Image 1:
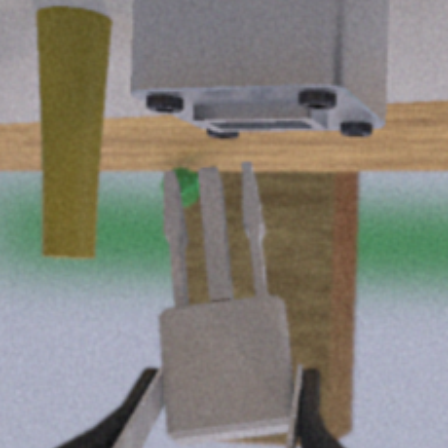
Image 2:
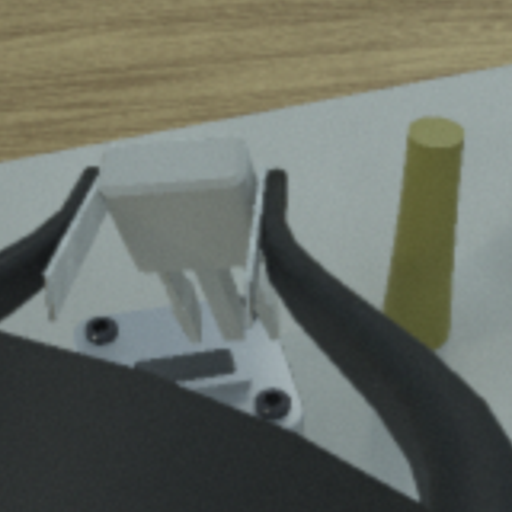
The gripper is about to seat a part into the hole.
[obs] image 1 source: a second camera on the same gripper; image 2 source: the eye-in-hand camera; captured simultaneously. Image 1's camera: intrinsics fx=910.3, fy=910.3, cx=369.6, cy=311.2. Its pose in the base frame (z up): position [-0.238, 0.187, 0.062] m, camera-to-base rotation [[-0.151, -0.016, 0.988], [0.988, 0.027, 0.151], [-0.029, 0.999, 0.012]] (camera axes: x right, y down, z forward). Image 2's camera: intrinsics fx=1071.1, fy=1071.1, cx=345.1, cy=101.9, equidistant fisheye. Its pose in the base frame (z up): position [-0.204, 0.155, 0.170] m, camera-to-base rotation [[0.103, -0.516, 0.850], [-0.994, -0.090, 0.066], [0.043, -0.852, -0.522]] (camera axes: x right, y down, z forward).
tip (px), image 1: (210, 173)
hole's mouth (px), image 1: (261, 125)
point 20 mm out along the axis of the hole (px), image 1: (258, 237)
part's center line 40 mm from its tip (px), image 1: (230, 388)
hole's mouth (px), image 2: (184, 367)
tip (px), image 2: (235, 326)
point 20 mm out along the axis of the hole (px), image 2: (178, 284)
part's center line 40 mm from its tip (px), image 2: (182, 194)
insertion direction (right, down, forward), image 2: [-0.04, 0.85, 0.52]
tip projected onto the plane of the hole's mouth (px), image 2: (236, 361)
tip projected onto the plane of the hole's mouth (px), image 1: (211, 125)
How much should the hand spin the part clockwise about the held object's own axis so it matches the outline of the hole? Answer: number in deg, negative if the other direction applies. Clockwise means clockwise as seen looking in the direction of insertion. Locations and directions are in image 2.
-16
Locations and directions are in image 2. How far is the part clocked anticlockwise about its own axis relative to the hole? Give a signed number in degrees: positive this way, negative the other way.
-16
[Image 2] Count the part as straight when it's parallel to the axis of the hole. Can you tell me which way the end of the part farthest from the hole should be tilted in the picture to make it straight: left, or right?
Right
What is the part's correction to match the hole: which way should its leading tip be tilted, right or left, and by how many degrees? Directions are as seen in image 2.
Left, 11 degrees
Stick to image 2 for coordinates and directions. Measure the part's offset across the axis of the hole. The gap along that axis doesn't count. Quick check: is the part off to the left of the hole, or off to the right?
It's off to the right.
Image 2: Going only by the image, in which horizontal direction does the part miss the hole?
Rightward
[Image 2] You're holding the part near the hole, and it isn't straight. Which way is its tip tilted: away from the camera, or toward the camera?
away
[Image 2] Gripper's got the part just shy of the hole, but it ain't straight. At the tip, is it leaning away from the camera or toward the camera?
Away
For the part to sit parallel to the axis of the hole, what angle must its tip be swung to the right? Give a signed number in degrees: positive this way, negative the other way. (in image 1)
7
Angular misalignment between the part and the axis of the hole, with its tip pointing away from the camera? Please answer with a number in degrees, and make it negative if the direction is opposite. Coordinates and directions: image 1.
19
